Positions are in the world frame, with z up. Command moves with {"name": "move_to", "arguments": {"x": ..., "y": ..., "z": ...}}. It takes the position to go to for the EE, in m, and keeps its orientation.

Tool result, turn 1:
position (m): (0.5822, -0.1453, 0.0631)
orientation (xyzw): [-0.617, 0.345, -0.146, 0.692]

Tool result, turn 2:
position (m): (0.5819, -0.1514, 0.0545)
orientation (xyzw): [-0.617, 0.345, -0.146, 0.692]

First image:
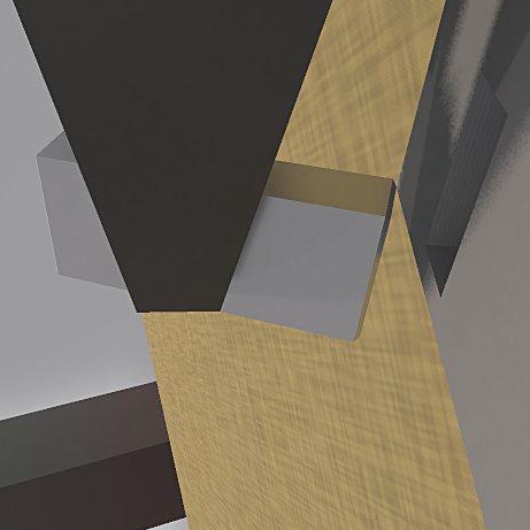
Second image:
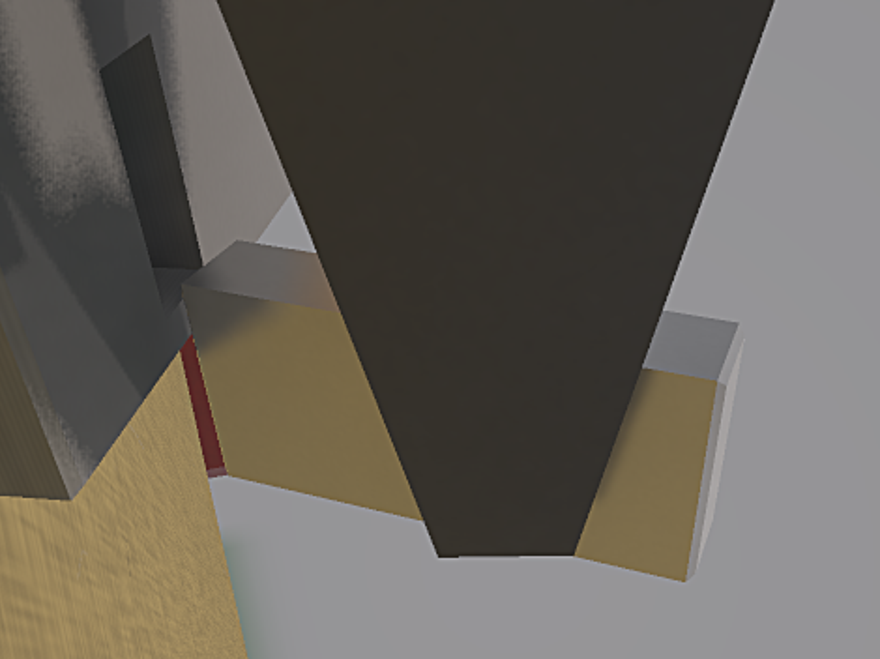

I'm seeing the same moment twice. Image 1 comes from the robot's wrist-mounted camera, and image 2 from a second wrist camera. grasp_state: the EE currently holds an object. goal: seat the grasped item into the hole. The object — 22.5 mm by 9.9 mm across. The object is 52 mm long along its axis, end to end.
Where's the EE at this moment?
(0.5819, -0.1514, 0.0545)
